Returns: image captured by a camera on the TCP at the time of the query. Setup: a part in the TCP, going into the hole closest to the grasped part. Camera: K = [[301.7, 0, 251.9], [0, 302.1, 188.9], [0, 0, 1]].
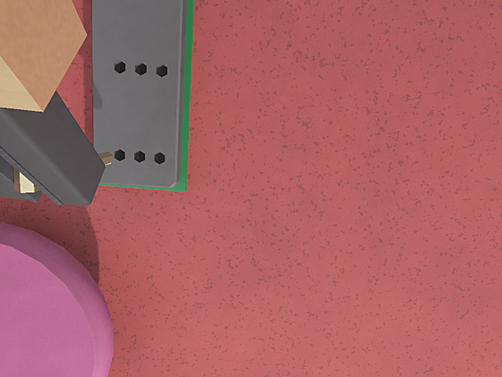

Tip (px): (108, 157)
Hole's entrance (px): (119, 155)
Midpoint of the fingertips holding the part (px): (57, 182)
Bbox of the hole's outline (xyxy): [114, 149, 125, 161]
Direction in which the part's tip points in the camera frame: [-0.04, -0.22, 0.98]
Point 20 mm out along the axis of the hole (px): (98, 157)
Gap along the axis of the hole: 0.0131 m
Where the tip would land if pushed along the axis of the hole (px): (121, 156)
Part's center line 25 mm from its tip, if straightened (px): (74, 162)
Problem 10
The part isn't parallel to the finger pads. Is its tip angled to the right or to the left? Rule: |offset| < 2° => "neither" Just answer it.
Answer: Left
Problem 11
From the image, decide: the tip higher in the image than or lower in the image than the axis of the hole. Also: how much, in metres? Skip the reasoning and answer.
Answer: 0.0006 m lower
